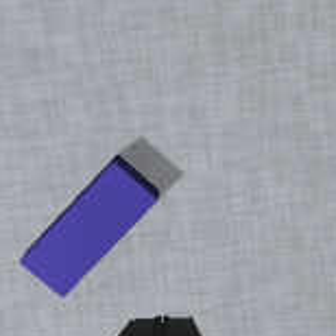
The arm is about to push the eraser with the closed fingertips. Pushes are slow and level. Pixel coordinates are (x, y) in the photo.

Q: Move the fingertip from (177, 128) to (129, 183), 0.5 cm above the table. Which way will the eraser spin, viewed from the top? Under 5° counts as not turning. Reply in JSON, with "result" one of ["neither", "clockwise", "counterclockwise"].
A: {"result": "neither"}
